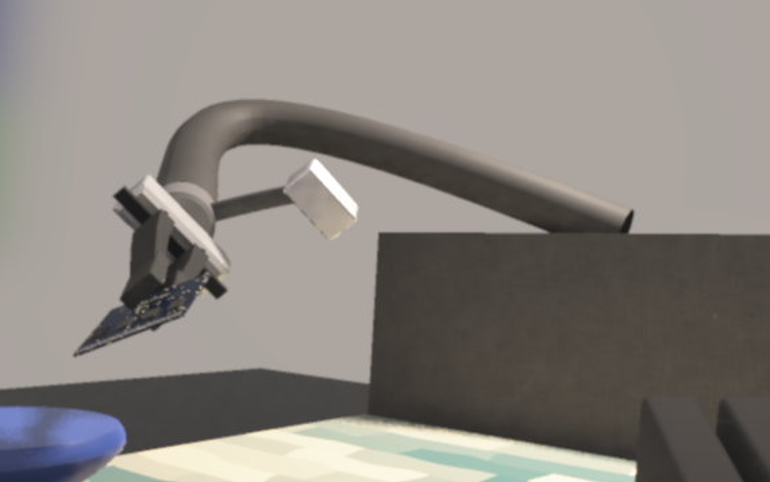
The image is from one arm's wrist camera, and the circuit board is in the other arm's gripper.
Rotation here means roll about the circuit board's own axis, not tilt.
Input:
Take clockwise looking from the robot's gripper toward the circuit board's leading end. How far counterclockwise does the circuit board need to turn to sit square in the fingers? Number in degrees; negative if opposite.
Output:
-16.2
